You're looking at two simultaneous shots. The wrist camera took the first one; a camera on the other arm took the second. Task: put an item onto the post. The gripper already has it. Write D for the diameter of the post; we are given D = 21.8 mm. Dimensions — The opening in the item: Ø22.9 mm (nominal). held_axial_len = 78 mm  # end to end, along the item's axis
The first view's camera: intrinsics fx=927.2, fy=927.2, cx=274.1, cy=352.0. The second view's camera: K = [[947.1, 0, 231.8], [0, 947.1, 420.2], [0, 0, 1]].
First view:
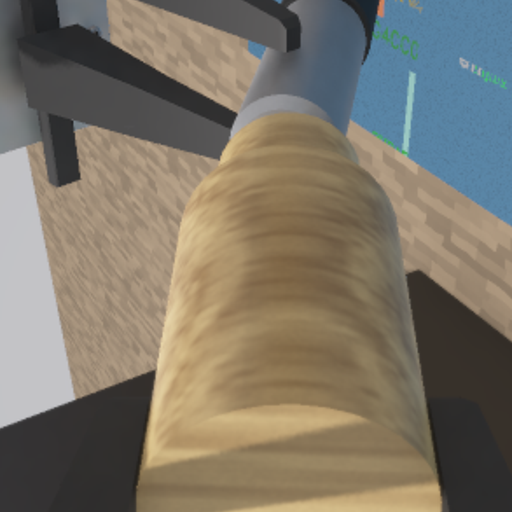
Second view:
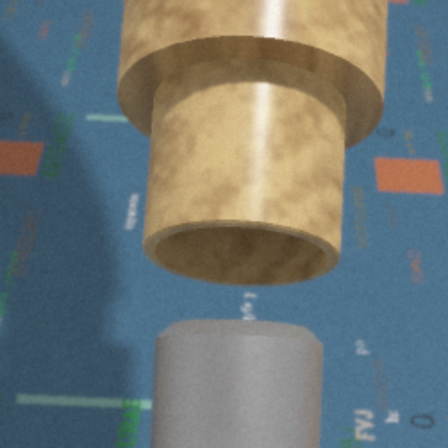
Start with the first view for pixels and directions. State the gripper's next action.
Tilt the item's tail end 8.2 degrees to the left, pivoting on its leading end. Move the item 2.3 mm to the left and 0.8 mm further from the camera. Then slide it straight on.
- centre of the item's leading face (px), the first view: (289, 177)
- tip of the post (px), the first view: (283, 153)
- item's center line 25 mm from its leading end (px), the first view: (289, 257)
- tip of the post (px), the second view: (239, 327)
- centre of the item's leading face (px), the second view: (241, 257)
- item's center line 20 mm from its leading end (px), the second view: (249, 115)
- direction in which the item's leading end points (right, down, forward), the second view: [-0.06, 0.99, -0.15]
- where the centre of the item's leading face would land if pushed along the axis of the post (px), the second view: (238, 329)
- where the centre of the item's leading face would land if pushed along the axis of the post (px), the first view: (296, 153)
